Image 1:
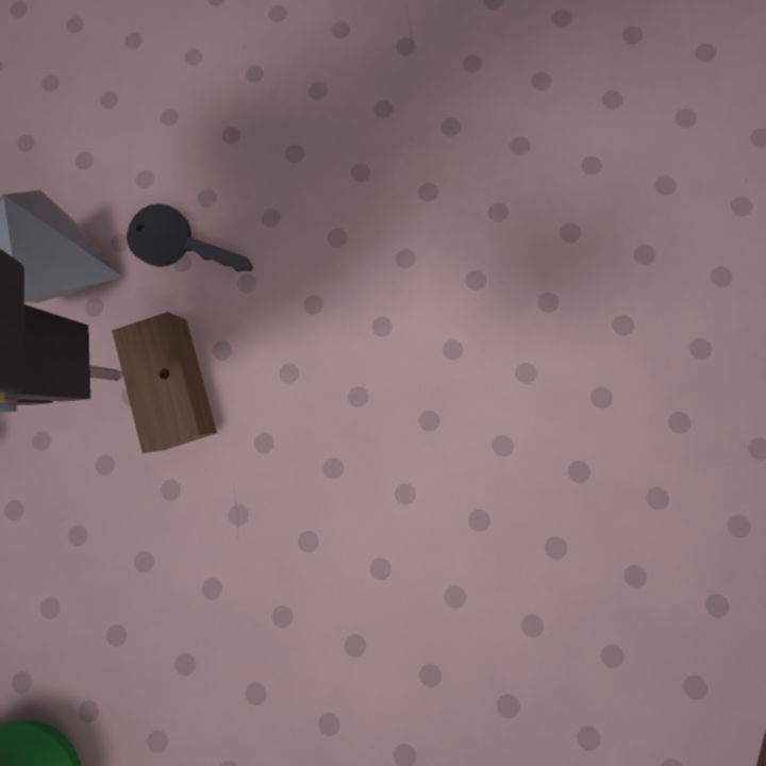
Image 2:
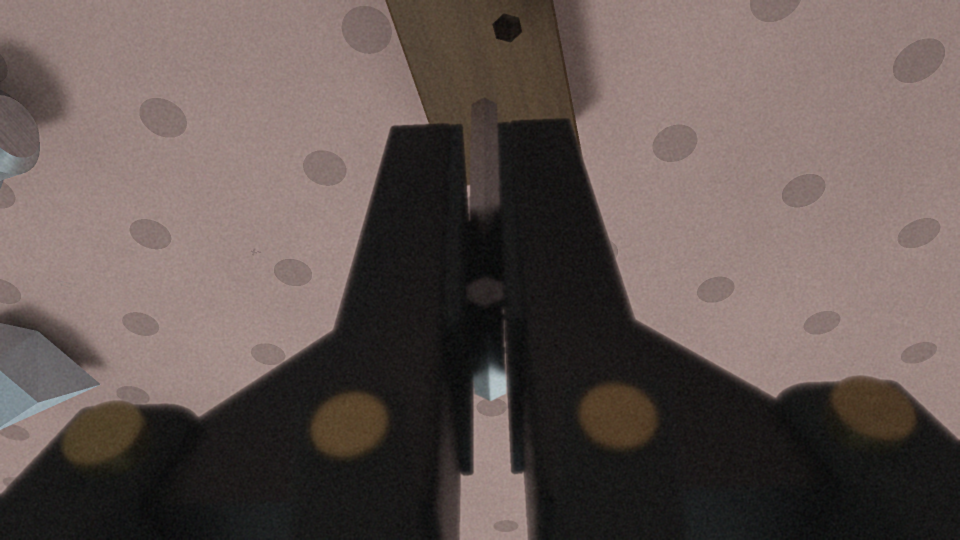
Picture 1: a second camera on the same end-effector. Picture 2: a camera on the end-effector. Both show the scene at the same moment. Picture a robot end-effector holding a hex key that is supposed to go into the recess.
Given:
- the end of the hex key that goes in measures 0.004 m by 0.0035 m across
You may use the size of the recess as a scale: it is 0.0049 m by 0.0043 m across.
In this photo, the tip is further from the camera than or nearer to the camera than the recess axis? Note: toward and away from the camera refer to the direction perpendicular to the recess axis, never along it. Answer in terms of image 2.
Further
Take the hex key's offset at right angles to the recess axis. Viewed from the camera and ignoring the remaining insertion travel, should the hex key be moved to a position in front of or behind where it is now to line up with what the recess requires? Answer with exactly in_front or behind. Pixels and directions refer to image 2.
in_front
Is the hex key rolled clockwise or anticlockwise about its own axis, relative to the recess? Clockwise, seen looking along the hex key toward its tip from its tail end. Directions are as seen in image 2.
Clockwise
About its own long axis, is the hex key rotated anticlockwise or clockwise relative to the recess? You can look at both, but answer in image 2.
Clockwise
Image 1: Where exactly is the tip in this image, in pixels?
(117, 375)
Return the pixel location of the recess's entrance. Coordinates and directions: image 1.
(164, 373)
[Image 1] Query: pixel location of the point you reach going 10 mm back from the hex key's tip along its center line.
(94, 372)
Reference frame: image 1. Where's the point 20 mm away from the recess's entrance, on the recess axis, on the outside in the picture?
(128, 367)
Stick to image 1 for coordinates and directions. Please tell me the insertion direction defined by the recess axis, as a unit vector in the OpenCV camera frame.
[0.06, 0.08, 0.99]
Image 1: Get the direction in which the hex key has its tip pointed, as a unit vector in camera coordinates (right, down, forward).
[0.06, 0.08, 0.99]
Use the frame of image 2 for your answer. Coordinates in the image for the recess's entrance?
(507, 28)
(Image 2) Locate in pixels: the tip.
(484, 109)
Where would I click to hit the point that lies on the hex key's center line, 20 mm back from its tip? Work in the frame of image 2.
(485, 198)
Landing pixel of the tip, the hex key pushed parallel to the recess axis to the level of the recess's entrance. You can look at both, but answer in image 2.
(483, 43)
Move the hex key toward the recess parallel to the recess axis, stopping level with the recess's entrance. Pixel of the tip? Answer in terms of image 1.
(155, 380)
